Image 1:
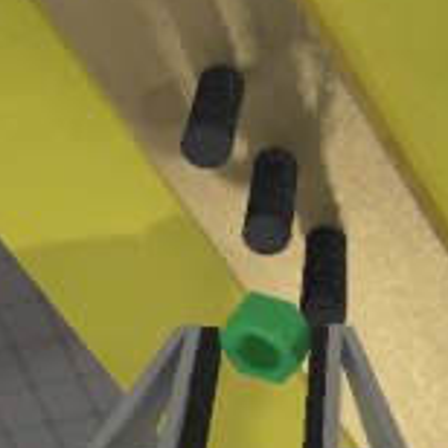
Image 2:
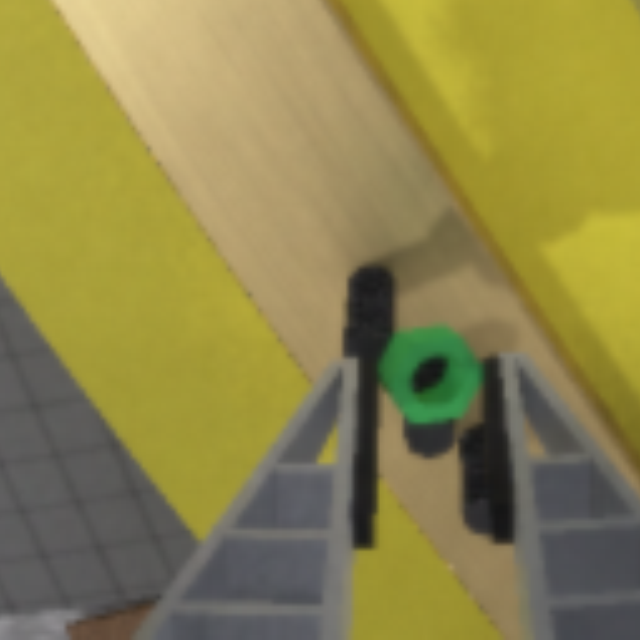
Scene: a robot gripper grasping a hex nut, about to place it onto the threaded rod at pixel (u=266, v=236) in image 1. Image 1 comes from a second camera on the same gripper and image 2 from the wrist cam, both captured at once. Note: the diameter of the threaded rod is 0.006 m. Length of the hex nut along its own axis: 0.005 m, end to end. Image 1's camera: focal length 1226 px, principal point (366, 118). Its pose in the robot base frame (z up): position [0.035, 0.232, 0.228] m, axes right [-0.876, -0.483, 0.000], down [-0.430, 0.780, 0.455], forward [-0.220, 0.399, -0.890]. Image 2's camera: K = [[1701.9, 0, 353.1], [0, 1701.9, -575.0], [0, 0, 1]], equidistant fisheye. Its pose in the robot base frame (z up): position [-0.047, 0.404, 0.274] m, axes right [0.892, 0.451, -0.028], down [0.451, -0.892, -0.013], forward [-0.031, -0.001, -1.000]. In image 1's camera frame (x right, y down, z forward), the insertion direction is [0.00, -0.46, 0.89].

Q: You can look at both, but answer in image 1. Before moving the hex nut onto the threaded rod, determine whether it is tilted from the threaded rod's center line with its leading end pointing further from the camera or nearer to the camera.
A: nearer
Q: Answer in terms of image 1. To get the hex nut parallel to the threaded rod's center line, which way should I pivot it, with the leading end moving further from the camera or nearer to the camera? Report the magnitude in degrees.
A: further, 14 degrees
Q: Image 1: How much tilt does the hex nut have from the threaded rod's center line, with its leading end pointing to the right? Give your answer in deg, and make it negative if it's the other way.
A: 19
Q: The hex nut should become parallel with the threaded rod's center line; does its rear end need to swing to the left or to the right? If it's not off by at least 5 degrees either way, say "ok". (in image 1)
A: right
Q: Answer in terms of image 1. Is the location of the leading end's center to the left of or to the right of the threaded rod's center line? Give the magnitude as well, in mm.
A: right, 2.3 mm
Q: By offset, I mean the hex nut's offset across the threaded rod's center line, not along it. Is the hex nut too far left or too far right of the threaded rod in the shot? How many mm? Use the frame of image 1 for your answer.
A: Right, 2.3 mm
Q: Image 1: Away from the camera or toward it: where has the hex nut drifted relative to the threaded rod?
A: Away from it
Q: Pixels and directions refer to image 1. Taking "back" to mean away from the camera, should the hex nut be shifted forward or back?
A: forward
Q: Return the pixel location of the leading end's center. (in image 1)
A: (275, 322)
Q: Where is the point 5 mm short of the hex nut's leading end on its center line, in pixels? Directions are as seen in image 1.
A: (258, 352)
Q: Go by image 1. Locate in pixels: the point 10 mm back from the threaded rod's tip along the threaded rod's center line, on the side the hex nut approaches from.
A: (260, 284)
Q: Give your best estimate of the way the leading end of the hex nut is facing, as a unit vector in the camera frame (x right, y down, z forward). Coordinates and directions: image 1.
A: [0.35, -0.58, 0.73]
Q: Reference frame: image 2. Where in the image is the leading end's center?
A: (421, 366)
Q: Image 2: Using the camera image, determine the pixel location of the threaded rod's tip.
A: (430, 438)
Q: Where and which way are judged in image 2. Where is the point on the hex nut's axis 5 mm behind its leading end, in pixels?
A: (437, 380)
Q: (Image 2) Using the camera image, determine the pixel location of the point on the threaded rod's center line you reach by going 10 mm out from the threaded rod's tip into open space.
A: (431, 487)
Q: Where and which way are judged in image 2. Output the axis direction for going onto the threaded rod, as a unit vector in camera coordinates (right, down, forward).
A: [0.03, 0.01, 1.00]
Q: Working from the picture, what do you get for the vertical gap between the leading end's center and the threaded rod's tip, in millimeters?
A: 2.0 mm
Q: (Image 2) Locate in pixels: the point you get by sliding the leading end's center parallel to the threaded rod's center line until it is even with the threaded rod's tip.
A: (420, 358)
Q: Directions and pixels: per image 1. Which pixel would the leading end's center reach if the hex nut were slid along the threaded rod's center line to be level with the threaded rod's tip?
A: (276, 312)
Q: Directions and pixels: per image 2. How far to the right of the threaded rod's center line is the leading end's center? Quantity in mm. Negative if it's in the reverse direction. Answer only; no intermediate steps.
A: -0.8
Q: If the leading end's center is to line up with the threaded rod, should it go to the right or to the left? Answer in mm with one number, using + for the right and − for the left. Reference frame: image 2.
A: 0.8
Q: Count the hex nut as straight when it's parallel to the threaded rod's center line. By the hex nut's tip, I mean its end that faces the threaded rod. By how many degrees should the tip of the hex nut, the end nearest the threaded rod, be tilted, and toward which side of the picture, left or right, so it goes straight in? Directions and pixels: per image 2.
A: 21° to the right
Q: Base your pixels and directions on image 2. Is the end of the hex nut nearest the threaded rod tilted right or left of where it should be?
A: left
